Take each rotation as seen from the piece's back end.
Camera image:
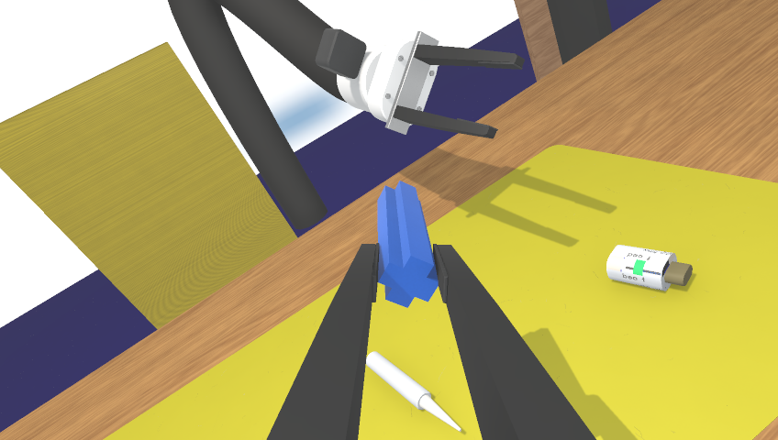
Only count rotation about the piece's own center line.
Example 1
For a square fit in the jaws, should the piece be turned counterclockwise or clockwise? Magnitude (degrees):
25° counterclockwise

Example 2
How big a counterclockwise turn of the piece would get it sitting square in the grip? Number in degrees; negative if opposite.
25
